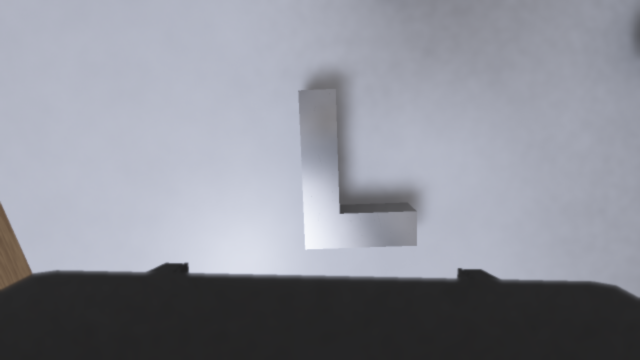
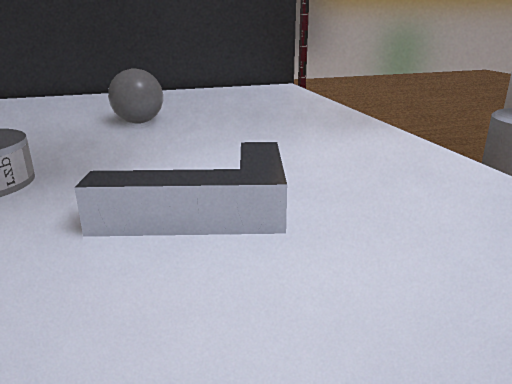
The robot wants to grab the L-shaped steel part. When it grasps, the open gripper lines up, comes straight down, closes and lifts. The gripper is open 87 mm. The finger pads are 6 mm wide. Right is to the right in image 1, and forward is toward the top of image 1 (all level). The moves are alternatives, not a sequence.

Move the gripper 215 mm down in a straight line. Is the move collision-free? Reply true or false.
false

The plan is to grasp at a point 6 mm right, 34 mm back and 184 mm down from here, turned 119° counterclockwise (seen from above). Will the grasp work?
No

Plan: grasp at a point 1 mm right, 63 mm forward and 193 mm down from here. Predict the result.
It swings in the fingers, since they grip too far from its center of mass.

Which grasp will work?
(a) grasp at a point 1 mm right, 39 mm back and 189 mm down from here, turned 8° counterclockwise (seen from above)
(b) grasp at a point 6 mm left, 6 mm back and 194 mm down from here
(b)
